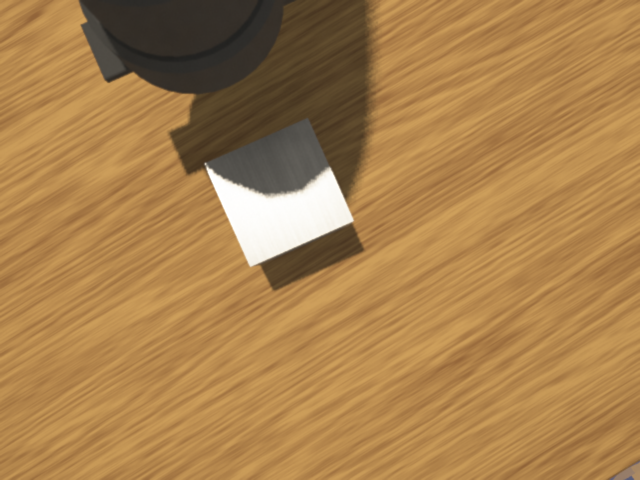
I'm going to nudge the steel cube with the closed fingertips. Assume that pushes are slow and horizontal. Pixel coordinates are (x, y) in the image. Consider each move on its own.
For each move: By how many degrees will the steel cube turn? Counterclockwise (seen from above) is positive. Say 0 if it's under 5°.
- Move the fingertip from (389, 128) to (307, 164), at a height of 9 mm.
10
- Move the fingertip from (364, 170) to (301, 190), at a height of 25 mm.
0
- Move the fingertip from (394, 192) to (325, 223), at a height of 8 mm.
-24
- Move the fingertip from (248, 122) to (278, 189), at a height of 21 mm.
0
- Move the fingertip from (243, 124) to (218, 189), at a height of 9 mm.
23
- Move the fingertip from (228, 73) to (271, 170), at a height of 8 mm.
0
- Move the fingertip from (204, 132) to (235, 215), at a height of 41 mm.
31
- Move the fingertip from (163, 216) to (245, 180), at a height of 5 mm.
-22
